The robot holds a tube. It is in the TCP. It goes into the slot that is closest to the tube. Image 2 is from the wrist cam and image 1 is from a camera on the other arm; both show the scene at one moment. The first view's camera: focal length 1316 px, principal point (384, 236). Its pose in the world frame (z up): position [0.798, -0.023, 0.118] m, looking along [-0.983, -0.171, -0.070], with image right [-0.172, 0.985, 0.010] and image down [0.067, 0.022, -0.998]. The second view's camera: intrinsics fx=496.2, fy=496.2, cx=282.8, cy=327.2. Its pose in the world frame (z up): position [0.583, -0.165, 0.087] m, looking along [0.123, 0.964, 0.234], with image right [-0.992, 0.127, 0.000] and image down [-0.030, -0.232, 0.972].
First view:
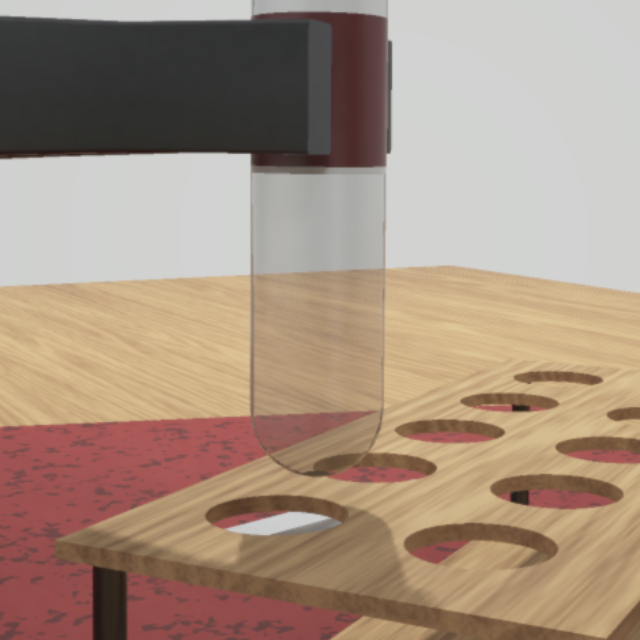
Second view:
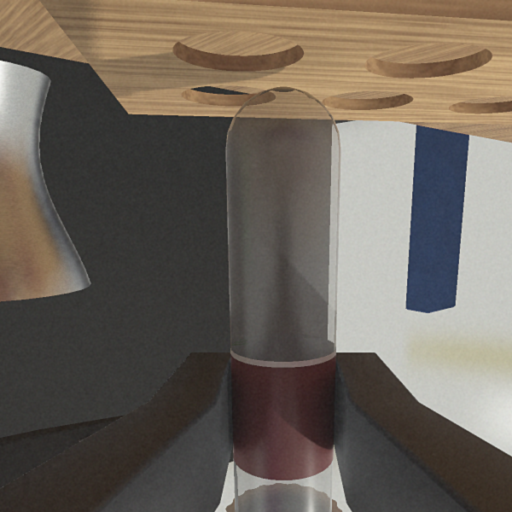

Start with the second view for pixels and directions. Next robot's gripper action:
Shift the tube 8 mm left and 3 mm to the near side. Then push it straight in.
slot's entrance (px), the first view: (277, 514)
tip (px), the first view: (316, 474)
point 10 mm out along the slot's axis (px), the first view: (277, 450)
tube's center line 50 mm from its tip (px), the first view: (318, 160)
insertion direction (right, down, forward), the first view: [-0.01, 1.00, 0.07]
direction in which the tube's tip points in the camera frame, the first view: [-0.01, 1.00, 0.07]
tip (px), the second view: (283, 89)
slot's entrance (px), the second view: (238, 53)
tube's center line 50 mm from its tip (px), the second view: (283, 355)
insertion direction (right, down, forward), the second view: [0.00, -0.97, -0.23]
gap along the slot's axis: 5 mm
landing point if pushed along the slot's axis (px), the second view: (283, 60)
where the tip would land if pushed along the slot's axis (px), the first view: (316, 503)

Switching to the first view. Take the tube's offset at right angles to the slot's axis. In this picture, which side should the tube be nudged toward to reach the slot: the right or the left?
It should be nudged toward the left.
